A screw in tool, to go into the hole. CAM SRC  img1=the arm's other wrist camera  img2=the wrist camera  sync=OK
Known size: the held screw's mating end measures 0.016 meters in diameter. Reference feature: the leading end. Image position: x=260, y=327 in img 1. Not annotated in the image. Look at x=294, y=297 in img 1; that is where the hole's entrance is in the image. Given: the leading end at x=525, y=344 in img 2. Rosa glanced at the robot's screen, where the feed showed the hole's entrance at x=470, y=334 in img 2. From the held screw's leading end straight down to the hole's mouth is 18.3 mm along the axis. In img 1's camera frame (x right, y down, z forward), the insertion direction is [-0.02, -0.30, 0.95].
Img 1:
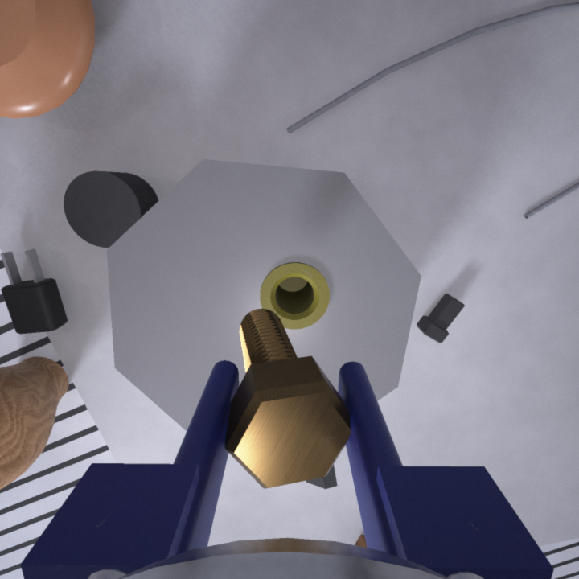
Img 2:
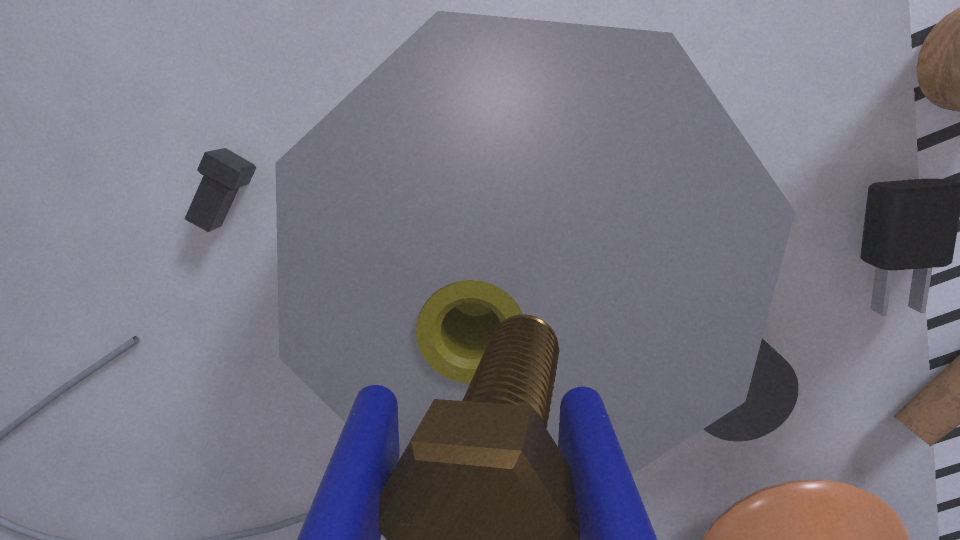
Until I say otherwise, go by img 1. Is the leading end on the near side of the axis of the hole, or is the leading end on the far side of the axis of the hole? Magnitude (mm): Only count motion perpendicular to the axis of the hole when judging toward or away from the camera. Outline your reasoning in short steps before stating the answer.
Img 1: leading end at x=260, y=327, hole at x=294, y=297
Img 2: leading end at x=525, y=344, hole at x=470, y=334
Let g be the gap along the axis, d the offset away from img 1's camera, and s the offset to the right in img 1
s ≈ -13.2 mm
In img 1 it looks 9.7 mm out along the axis: 0.32 g + 0.94 d + 0.13 s = 9.7
In img 2 it looks 1.1 mm out along the axis: 0.41 g - 0.91 d + 0.07 s = 1.1
Solving: g = 18.2 mm, d = 6.0 mm
So: Far side, 6.0 mm
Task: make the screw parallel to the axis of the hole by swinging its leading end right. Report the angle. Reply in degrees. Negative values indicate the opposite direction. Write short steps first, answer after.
Leading end at x=260, y=327
50 mm back along its center line: x=286, y=411
If it were straight, that would be at x=248, y=414
The difference has a component of 37.3 px right
At about 4.27 px/mm, that's 37.3 / 4.27 = 8.7 mm
Its back end leans asin(8.7 / 50) = 10° that way, so its leading end points left
So: 10
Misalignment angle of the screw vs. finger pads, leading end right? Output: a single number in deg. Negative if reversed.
-11
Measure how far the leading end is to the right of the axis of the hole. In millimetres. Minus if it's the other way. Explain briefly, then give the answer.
Leading end at x=260, y=327, hole at x=294, y=297
Gap along the axis ≈ 18.3 mm
Pushed straight in, it lands at x=263, y=310
Its miss has a component of 31.4 px left
Scale that way ≈ 2.39 px/mm
Offset = 31.4 / 2.39 = 13.1 mm
So: -13.1
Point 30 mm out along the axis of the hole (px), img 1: x=298, y=325
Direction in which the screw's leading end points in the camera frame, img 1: [-0.20, -0.29, 0.94]
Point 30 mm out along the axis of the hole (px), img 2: x=464, y=391
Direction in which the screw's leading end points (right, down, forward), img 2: [0.20, -0.29, 0.94]
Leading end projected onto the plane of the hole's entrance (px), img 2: x=521, y=315
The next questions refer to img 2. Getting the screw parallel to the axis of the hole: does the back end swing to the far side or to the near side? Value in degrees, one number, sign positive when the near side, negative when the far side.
0
